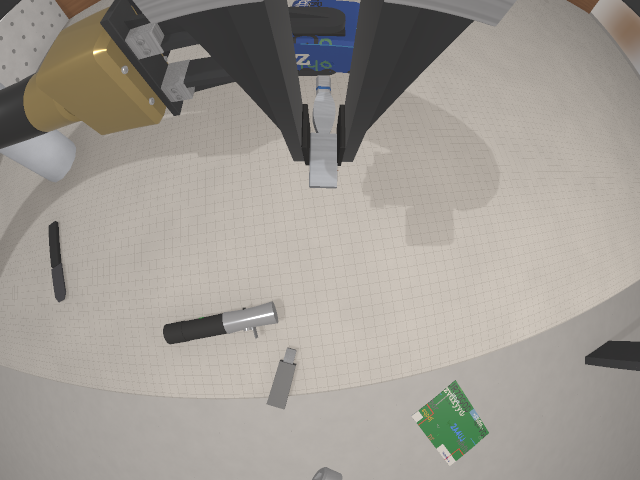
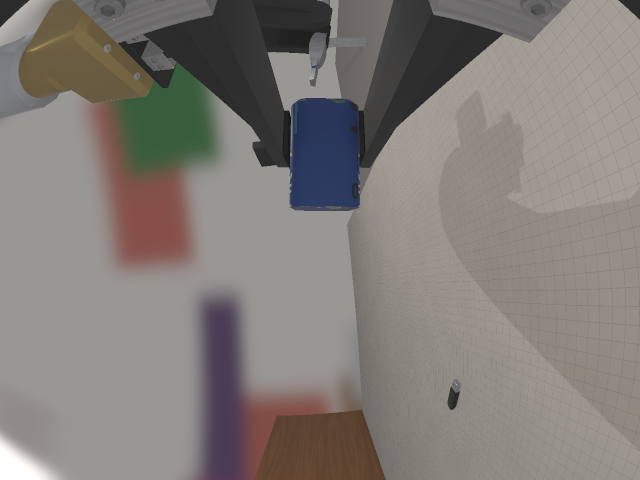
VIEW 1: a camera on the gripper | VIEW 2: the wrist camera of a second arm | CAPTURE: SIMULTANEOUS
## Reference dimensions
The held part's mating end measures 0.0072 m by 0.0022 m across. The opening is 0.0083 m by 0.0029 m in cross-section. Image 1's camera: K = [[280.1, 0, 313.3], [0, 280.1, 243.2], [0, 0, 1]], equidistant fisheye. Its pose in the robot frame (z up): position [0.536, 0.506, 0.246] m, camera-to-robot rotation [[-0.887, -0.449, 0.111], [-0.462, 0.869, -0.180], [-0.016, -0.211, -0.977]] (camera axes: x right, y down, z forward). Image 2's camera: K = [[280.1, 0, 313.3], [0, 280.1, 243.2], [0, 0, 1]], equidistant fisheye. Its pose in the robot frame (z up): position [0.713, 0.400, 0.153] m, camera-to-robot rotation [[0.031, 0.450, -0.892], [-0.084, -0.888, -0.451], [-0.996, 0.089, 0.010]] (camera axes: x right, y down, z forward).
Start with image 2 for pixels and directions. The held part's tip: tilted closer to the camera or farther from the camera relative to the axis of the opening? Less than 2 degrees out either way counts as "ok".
Closer

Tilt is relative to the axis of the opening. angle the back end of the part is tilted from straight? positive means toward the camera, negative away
-4°

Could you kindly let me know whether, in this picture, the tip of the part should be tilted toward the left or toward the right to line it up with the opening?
The tip should be tilted toward the right.

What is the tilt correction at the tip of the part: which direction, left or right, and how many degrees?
Right, 7°

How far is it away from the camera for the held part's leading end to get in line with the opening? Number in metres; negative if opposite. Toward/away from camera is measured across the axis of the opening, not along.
0.0007
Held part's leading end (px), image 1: (323, 76)
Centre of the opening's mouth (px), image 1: (327, 63)
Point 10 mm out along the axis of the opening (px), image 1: (325, 76)
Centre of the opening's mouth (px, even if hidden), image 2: (332, 118)
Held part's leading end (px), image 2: (312, 82)
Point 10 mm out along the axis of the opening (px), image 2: (332, 98)
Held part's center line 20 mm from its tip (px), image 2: (317, 50)
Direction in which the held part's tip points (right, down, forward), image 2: [-0.13, 0.99, 0.01]
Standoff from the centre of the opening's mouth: 0.0178 m
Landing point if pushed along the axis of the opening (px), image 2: (311, 117)
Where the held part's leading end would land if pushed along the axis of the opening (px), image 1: (326, 52)
